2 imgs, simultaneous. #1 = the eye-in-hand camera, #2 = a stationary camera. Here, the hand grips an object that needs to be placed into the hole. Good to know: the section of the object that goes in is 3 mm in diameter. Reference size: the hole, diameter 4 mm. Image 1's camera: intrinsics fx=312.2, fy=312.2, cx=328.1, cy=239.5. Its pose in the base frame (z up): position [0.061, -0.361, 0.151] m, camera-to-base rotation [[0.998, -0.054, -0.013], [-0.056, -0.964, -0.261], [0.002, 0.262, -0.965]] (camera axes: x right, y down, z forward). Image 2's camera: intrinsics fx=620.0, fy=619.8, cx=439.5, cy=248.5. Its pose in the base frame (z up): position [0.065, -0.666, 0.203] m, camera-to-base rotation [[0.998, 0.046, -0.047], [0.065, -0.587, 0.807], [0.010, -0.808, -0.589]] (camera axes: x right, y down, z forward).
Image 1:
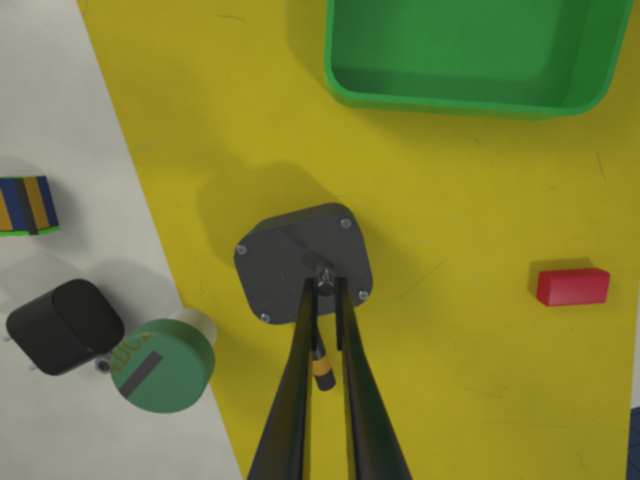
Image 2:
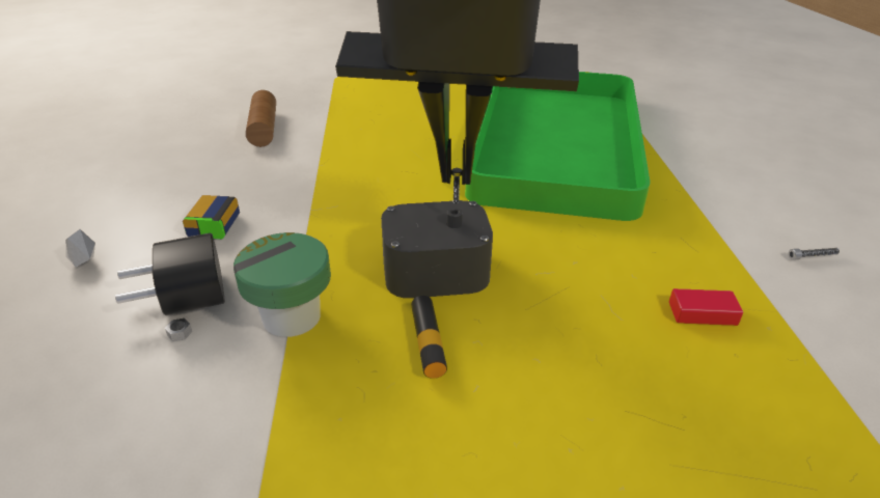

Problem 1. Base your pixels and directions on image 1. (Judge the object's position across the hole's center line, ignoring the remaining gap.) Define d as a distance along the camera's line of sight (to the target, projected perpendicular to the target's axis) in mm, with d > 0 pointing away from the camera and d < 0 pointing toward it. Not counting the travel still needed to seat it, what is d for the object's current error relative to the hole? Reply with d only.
-2.8
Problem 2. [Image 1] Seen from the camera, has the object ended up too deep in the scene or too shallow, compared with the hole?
Too shallow
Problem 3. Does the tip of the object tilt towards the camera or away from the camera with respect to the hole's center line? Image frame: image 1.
away
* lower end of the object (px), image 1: [326, 272]
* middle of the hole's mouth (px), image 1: [325, 275]
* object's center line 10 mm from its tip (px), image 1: [326, 281]
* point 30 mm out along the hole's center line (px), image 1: [325, 313]
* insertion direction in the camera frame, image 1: [0.00, -0.26, 0.97]
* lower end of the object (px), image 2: [455, 202]
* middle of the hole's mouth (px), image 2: [454, 211]
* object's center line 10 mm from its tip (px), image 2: [456, 184]
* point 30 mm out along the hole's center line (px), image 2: [456, 157]
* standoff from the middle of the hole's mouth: 3.7 mm
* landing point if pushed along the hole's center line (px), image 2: [455, 208]
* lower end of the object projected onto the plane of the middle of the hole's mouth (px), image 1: [326, 269]
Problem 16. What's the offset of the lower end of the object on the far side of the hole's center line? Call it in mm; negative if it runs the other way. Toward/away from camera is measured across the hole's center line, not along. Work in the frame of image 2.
2.8
